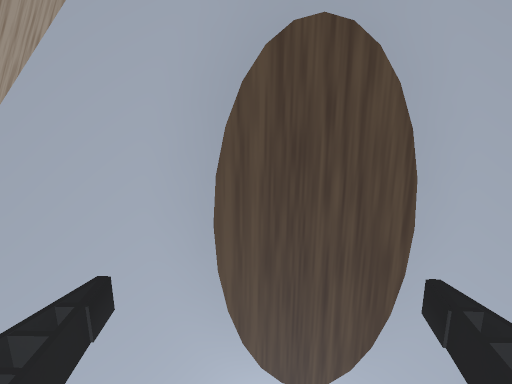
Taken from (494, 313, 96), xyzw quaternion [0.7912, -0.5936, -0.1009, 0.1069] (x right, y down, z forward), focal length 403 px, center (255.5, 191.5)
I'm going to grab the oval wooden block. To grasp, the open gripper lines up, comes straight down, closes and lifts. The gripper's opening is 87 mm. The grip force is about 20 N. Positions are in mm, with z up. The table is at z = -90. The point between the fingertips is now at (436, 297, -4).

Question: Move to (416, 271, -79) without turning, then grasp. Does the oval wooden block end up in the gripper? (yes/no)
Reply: yes

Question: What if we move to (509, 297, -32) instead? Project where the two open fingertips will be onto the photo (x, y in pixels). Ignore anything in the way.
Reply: (190, 36) and (486, 32)

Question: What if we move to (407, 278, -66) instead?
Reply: (193, 285) and (386, 287)

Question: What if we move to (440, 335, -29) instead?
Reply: (31, 214) and (291, 215)
